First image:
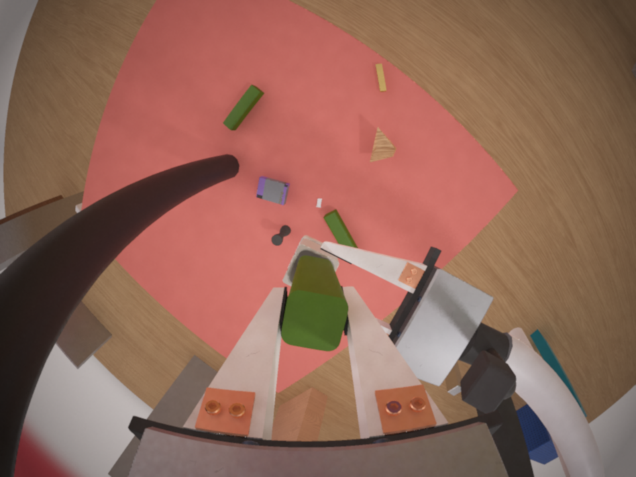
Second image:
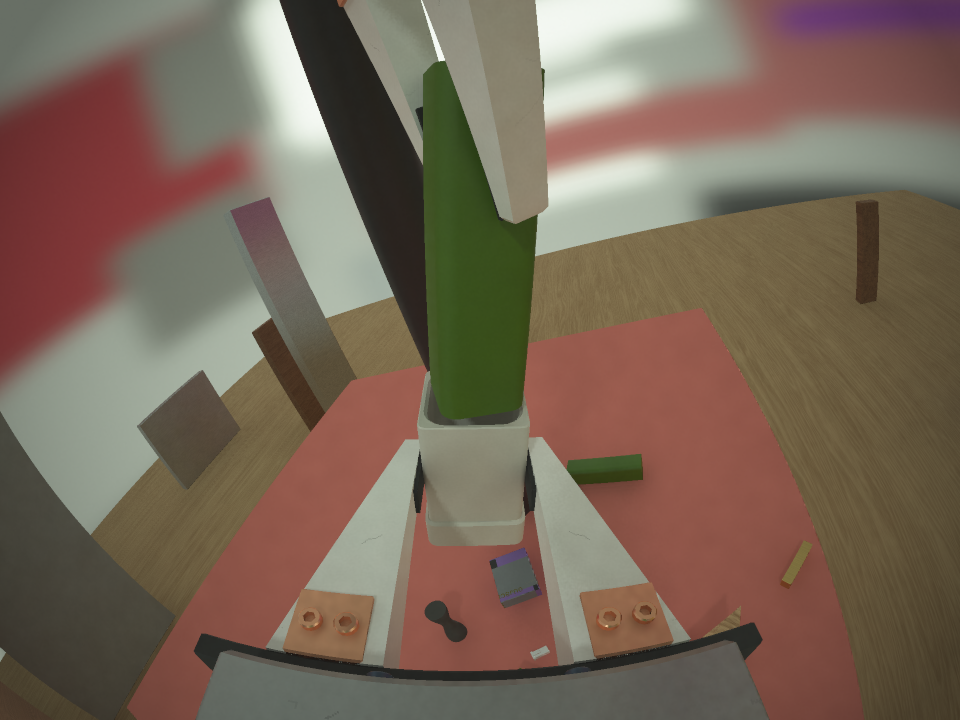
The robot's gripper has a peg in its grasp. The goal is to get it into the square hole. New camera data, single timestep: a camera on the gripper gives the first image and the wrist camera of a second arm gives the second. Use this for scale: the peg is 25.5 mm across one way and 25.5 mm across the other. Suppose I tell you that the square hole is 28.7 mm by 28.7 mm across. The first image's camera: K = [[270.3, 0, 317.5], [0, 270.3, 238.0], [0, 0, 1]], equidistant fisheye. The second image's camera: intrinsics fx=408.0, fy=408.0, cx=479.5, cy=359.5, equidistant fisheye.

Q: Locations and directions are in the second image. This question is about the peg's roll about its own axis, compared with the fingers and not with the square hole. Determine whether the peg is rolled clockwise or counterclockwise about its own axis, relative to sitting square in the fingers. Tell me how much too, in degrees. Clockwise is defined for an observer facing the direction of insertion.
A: 12° clockwise
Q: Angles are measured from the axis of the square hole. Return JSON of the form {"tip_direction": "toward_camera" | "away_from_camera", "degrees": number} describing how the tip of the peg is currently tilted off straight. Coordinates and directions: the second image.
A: {"tip_direction": "away_from_camera", "degrees": 2}
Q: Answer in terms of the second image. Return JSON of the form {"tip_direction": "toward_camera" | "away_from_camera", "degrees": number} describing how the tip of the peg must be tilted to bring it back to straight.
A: {"tip_direction": "toward_camera", "degrees": 2}
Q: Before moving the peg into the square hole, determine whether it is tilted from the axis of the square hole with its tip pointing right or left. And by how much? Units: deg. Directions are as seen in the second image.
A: 1° left
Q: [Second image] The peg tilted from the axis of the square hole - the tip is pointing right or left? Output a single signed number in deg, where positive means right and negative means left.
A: -1
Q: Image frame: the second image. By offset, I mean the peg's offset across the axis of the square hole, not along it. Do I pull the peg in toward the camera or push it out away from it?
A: Push it out away from the camera, 2.3 mm.
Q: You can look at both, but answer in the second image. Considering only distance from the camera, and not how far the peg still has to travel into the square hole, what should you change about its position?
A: Move it farther from the camera
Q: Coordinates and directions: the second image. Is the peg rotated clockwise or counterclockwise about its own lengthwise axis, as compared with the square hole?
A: Counterclockwise
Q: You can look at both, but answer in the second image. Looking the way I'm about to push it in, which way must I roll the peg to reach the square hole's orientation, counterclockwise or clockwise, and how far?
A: Clockwise, 14°.
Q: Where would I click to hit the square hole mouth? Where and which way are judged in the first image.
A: (310, 272)
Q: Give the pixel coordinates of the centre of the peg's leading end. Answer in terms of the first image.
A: (313, 273)
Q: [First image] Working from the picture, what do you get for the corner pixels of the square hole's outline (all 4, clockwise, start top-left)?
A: (301, 247), (335, 263), (319, 296), (285, 280)
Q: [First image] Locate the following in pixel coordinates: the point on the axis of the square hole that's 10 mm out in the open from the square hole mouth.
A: (309, 275)
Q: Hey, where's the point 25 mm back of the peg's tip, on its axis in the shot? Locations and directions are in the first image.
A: (313, 282)
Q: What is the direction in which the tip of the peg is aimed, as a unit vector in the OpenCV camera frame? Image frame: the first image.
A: [-0.02, -0.09, 1.00]
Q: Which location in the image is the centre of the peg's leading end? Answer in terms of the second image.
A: (474, 390)
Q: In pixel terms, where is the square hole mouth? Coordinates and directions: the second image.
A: (473, 395)
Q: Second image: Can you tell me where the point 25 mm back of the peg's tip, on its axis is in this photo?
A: (476, 318)
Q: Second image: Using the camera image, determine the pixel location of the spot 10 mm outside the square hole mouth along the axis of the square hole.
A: (472, 369)
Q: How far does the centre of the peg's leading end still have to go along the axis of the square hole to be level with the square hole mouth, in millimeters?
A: 3.5 mm
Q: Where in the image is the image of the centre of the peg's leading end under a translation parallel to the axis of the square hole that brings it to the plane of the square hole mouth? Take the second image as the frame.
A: (475, 399)
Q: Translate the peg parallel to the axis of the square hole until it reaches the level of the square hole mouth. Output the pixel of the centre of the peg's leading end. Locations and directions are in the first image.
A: (313, 272)
